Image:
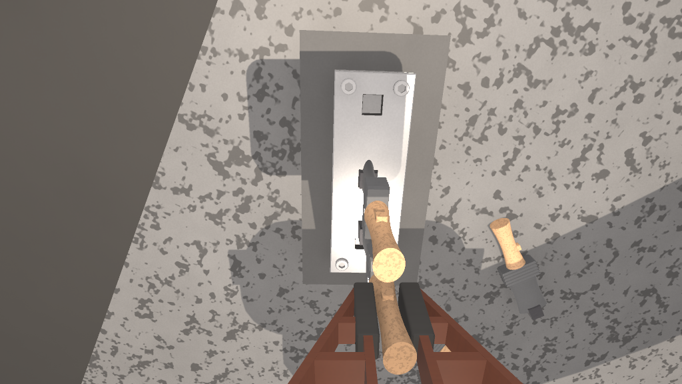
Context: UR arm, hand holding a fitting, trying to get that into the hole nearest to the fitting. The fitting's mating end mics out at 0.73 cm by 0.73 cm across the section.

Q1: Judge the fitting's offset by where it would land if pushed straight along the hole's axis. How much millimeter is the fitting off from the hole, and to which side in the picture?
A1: 2.1 mm to the right
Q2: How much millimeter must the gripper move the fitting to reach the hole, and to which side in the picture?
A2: 2.1 mm to the left
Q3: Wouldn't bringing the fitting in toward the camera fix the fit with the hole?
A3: No
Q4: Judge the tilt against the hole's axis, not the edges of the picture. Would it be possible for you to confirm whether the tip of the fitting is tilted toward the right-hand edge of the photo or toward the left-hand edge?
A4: It is tilted toward the left-hand edge.
